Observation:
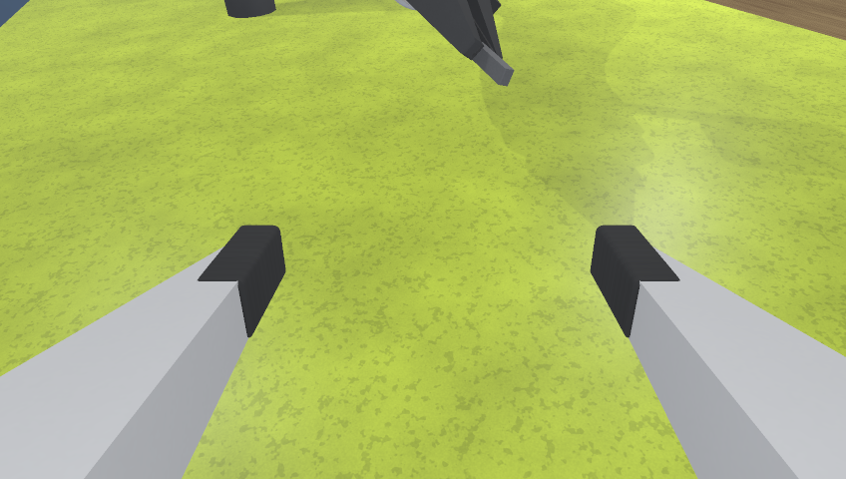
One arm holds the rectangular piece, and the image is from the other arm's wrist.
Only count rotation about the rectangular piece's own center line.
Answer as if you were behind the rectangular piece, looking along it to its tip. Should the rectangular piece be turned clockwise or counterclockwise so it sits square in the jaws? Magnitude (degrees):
counterclockwise, 19°
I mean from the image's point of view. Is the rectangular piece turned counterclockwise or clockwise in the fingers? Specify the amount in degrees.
counterclockwise, 19°
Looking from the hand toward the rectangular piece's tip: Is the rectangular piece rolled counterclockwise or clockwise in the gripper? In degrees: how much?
clockwise, 19°
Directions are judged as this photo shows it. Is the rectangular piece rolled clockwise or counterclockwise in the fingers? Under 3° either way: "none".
counterclockwise
